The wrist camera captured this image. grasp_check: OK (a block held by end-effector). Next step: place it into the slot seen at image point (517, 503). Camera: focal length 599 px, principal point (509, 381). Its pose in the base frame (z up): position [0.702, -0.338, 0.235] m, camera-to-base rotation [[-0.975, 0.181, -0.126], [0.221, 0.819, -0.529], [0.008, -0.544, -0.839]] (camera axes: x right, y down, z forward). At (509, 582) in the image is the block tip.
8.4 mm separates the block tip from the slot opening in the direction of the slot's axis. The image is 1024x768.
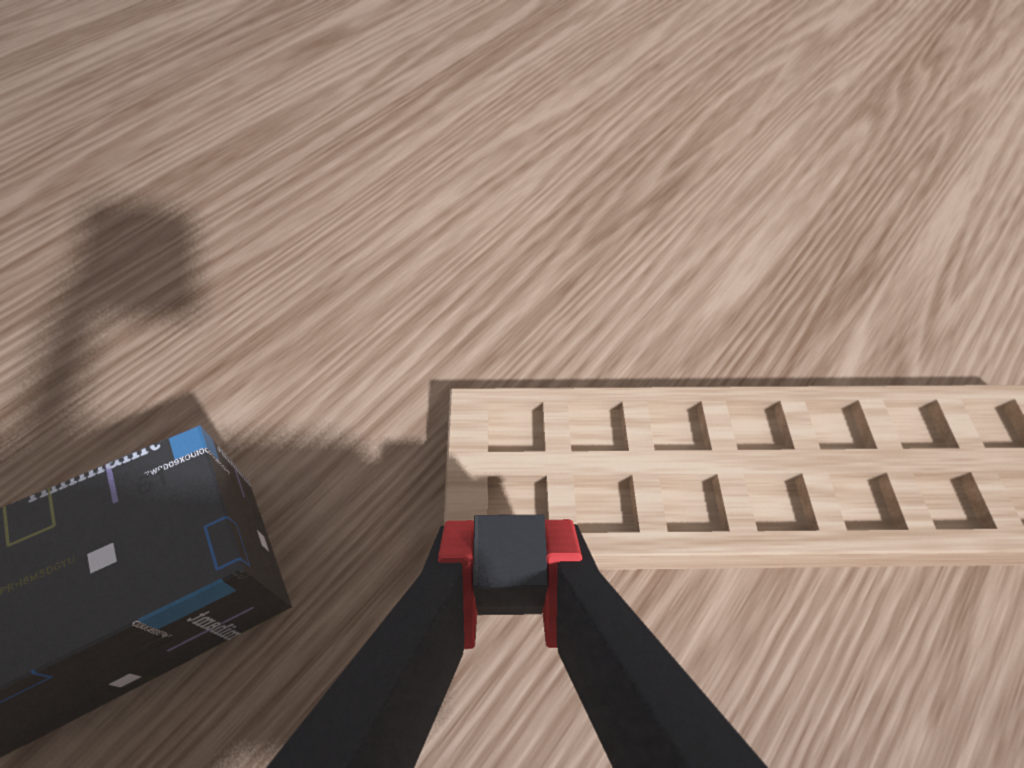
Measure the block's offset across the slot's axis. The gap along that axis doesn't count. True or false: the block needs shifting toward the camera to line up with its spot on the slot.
False

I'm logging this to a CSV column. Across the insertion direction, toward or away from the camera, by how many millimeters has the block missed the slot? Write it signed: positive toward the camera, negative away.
23

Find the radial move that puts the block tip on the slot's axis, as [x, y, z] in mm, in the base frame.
[-7.4, -22.0, 0.0]

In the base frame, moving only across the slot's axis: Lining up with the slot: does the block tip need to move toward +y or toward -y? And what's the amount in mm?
22 mm -y

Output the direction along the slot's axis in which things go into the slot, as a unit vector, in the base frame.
[0.00, 0.00, -1.00]

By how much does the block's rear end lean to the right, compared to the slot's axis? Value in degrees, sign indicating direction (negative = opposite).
-0.2

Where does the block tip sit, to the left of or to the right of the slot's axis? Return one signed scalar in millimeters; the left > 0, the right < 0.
+1

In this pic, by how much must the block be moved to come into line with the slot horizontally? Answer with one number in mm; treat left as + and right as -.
-1 mm
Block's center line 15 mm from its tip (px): (509, 563)
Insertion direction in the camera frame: [-0.01, 0.54, 0.84]
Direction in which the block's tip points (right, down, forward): [0.00, 0.55, 0.84]
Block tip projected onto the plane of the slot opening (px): (509, 591)
